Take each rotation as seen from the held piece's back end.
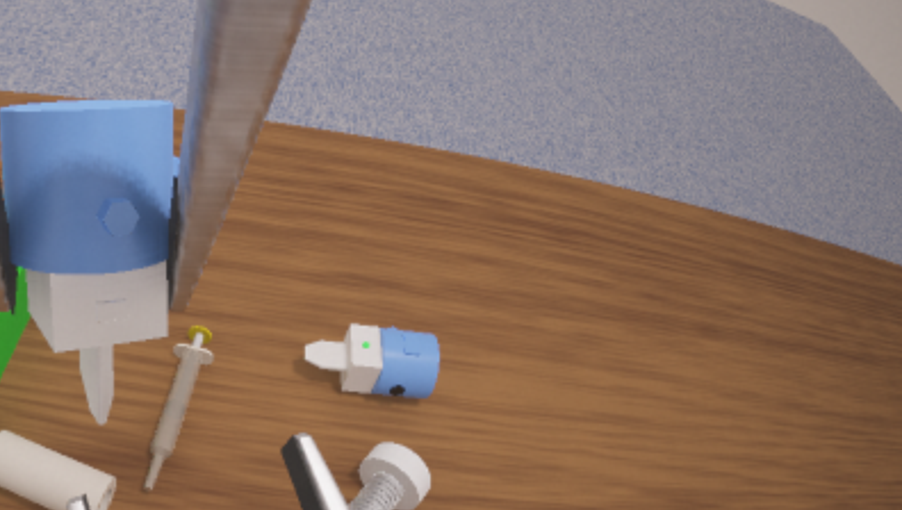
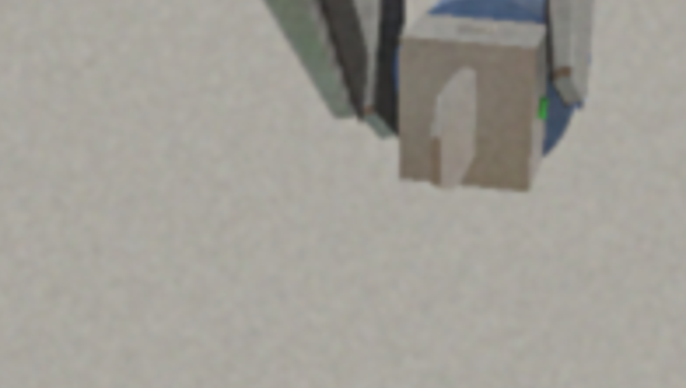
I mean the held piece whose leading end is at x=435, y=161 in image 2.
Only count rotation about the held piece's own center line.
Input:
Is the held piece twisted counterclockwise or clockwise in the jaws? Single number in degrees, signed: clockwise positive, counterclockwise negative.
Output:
-17

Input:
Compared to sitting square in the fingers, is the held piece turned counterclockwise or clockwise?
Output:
counterclockwise

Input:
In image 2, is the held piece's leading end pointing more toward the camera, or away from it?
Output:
toward
